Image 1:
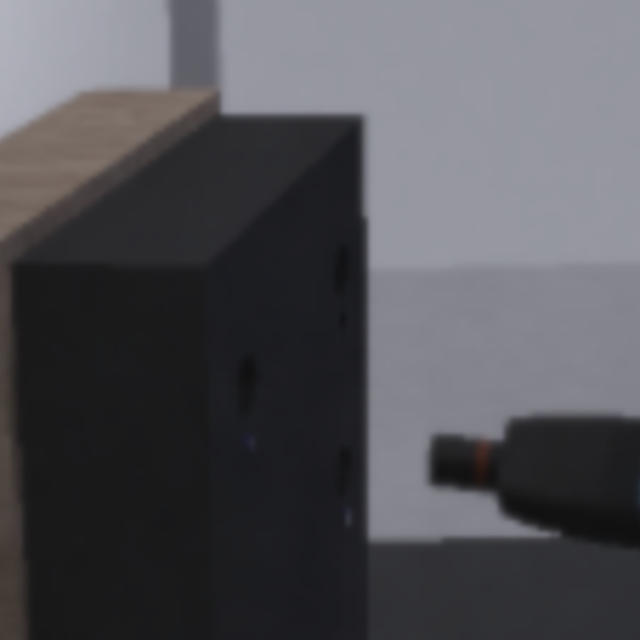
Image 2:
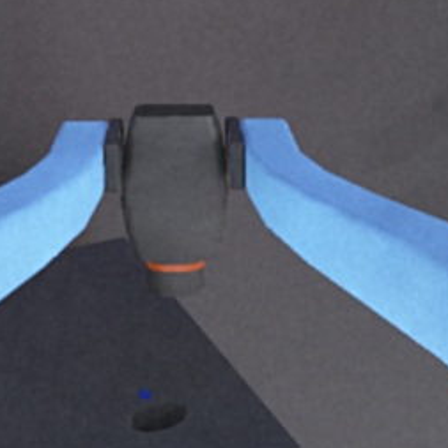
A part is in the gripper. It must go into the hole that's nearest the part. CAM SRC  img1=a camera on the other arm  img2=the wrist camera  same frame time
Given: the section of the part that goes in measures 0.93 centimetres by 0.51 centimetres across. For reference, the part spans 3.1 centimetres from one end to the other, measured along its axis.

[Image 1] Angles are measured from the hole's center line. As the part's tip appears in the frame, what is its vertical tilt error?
Tip tilted up
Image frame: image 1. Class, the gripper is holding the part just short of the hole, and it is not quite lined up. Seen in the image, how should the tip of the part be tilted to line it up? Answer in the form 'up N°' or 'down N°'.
down 5°
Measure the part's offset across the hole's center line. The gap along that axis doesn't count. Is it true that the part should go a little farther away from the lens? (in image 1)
Yes
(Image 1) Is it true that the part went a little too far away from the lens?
No
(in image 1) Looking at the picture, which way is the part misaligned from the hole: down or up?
Down
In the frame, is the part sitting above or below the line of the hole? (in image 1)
Below
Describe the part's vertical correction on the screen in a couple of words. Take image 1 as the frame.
Move it up
